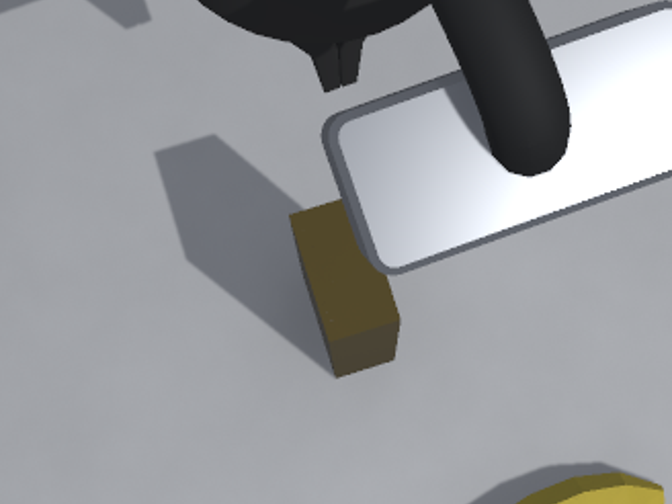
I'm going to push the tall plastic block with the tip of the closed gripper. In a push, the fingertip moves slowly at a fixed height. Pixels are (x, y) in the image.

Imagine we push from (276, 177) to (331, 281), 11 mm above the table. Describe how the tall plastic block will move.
It slides along with almost no turn.
